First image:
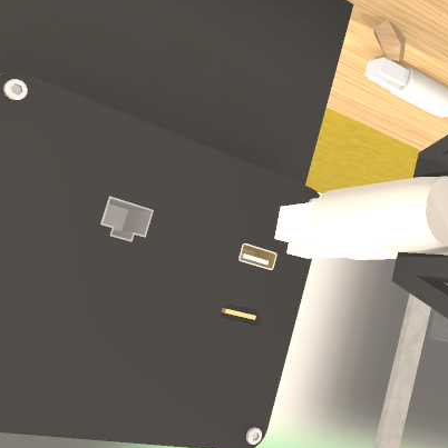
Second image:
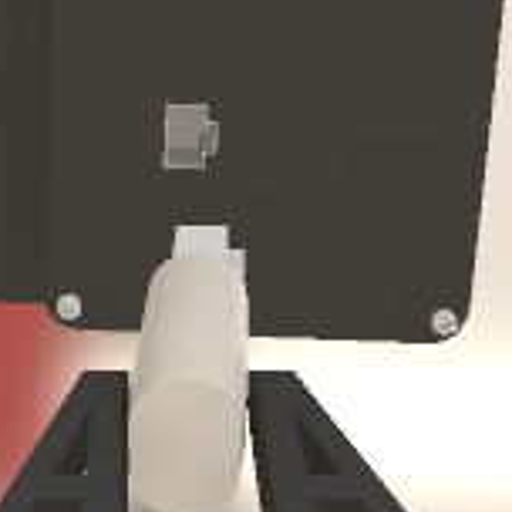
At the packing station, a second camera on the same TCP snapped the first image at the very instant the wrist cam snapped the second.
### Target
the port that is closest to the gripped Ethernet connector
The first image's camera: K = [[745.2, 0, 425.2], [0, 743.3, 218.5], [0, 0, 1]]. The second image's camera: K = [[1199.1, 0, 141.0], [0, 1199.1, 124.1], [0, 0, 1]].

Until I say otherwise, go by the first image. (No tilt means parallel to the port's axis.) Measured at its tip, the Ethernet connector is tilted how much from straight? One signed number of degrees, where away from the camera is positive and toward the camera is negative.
+3°

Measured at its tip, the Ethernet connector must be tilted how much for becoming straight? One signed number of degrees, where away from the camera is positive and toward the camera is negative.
-3°

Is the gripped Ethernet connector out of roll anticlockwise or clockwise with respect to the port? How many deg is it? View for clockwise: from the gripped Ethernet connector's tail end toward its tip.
2° anticlockwise

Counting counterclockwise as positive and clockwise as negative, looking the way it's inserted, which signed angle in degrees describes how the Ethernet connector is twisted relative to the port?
2°

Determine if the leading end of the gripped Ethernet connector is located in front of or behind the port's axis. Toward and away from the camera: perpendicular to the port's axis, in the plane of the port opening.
behind

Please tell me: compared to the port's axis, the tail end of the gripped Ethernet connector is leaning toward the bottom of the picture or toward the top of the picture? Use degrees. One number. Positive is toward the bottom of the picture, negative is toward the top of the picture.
-5

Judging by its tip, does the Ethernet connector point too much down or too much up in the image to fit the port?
down
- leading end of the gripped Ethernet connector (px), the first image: (301, 229)
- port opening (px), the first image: (127, 217)
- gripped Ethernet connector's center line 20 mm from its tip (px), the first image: (362, 224)
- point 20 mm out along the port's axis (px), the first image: (161, 219)
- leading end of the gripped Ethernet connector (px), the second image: (201, 265)
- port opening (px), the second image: (185, 136)
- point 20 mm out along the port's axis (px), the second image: (189, 162)
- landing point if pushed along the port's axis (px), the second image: (182, 131)
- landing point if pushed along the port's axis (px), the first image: (131, 216)
